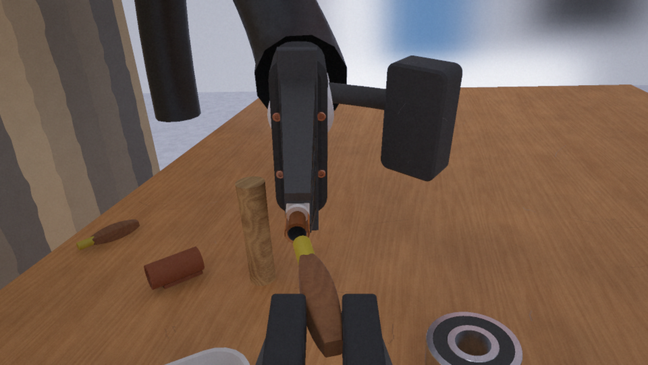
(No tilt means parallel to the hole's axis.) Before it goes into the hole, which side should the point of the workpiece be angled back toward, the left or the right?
It should be angled back toward the right.

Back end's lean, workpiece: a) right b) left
a

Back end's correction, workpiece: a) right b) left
b

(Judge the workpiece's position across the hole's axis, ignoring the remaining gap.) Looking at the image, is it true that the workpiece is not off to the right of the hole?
No

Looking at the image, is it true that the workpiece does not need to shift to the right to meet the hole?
Yes

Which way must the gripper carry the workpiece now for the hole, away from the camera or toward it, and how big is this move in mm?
Away from the camera, 3 mm.

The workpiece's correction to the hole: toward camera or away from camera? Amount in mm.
Away from camera, 3 mm.
